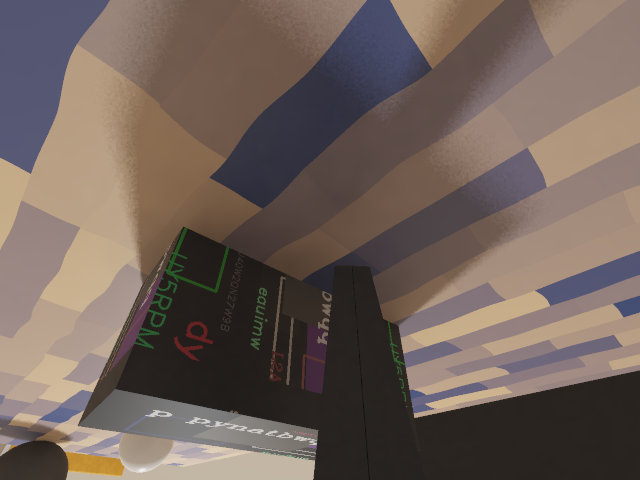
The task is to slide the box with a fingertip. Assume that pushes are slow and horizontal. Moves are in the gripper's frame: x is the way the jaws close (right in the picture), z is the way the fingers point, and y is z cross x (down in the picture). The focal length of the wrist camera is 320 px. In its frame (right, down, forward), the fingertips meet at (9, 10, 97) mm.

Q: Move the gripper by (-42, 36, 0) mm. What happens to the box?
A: It slides, and turns counterclockwise by about 30° (seen from above).

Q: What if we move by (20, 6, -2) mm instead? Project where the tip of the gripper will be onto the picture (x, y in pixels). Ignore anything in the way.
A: (411, 289)

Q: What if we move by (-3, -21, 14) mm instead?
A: (344, 186)

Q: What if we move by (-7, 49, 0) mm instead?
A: (324, 342)
